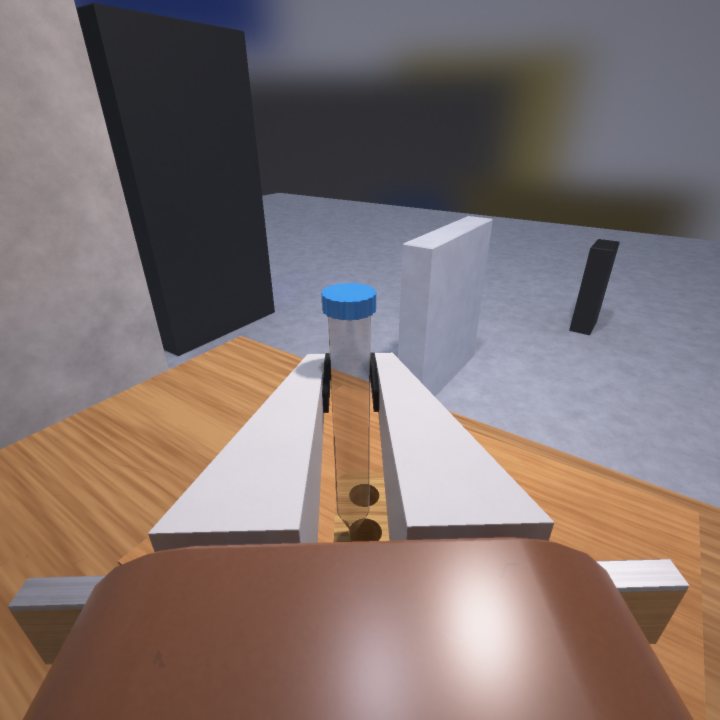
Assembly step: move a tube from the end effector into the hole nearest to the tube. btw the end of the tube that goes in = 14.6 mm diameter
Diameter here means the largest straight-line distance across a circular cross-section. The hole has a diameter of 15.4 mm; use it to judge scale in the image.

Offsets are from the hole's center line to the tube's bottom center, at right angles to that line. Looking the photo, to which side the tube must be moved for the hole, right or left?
Right
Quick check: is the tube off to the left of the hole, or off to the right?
It's off to the left.
